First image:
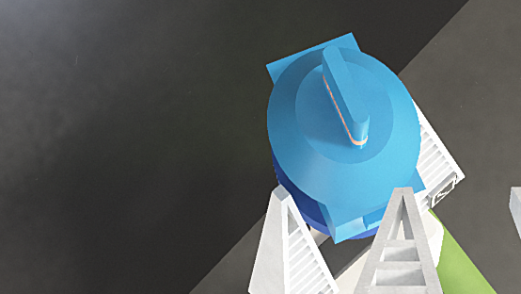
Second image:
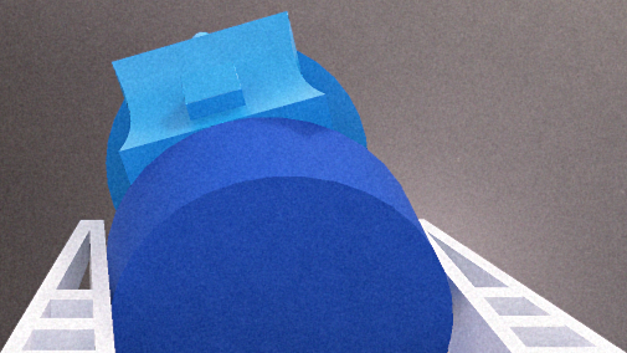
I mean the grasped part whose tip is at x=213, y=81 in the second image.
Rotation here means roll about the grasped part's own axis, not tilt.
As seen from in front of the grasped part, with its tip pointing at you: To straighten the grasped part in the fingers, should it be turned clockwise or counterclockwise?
Counterclockwise
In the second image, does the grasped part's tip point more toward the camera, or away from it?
Away
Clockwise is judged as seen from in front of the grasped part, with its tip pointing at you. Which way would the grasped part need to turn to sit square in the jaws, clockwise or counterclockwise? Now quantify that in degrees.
18° counterclockwise
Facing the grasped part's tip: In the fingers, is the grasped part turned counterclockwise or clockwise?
Clockwise
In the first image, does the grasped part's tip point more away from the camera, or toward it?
Toward
